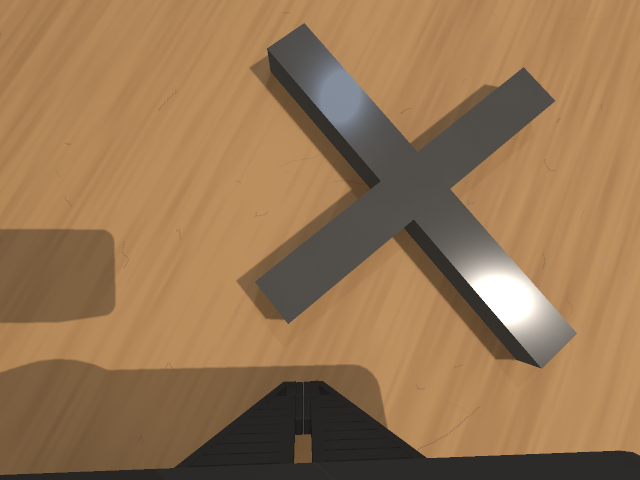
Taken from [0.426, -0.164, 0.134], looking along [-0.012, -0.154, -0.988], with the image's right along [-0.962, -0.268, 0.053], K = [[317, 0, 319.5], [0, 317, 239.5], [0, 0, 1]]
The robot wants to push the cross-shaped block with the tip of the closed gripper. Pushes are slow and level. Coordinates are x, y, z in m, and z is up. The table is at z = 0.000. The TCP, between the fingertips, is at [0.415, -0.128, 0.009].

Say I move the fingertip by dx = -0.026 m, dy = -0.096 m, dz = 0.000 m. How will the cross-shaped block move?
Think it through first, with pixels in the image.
The push goes from [303, 388] to [425, 170].
In the image, it goes mostly up.
The center of mass is at [409, 190].
The push's line passes through the center of mass.
Pushing up, through the center of mass, slides it with almost no turn.
Answer: It slides along with almost no turn.
